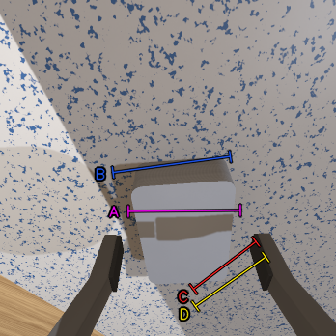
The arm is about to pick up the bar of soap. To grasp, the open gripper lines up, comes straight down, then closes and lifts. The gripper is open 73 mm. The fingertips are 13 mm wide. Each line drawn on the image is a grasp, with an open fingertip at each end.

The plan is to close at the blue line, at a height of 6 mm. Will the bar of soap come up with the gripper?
No
